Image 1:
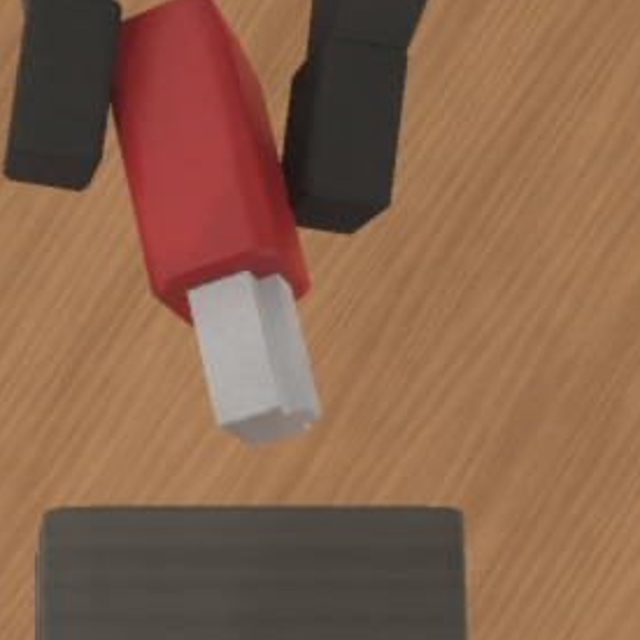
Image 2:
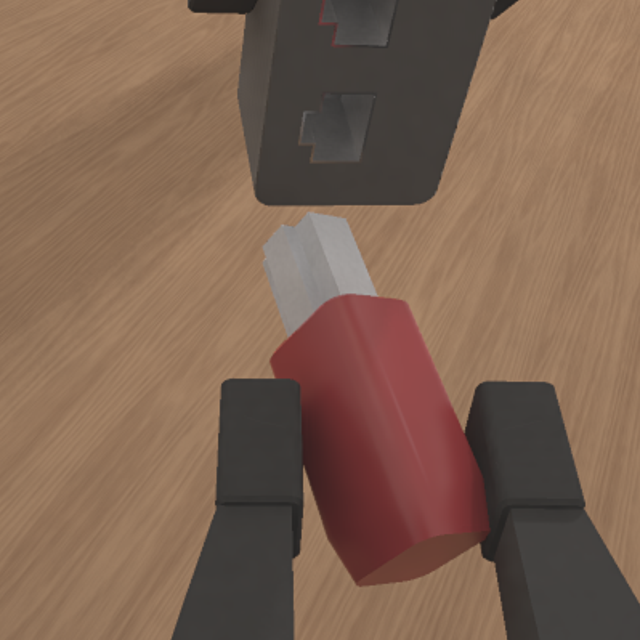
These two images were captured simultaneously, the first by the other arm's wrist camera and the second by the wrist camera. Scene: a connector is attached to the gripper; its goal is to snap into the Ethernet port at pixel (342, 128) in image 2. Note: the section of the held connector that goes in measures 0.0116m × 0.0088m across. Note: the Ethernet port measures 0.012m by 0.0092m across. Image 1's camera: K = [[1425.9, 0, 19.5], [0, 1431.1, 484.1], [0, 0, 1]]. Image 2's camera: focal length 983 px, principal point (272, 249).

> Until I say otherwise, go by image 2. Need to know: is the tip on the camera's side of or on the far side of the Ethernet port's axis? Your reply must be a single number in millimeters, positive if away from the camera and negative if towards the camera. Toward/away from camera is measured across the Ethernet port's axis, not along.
6.7
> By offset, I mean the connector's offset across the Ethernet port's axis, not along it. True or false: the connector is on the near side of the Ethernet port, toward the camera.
False
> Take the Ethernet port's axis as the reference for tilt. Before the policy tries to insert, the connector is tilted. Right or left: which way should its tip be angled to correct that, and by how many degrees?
Right, 7 degrees
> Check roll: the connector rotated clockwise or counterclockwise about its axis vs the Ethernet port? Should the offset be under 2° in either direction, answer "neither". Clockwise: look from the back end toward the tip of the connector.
clockwise
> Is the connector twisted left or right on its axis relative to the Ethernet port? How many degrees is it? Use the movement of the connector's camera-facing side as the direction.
right, 25°
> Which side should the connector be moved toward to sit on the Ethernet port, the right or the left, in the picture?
right
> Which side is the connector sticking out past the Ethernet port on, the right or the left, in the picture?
left
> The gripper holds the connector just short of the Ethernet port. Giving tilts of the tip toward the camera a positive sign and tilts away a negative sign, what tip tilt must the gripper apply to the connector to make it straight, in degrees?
-12°
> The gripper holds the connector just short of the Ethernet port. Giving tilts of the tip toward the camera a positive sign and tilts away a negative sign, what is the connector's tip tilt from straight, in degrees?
+12°
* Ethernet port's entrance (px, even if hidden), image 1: (216, 548)
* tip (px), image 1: (265, 429)
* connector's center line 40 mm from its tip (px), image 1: (185, 85)
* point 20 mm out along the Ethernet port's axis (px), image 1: (213, 340)
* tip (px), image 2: (303, 239)
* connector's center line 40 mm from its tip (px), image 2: (405, 510)
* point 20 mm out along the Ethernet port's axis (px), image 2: (370, 227)
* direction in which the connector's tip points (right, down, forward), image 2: [-0.28, -0.80, 0.53]
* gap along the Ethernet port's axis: 12.8 mm
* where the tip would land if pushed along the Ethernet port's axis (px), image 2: (289, 178)
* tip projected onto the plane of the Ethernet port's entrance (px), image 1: (267, 554)
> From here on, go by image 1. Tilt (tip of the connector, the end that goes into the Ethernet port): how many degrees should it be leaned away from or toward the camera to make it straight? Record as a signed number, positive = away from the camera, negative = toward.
7°
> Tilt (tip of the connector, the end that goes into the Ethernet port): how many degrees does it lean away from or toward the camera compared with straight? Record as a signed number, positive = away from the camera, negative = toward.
-7°
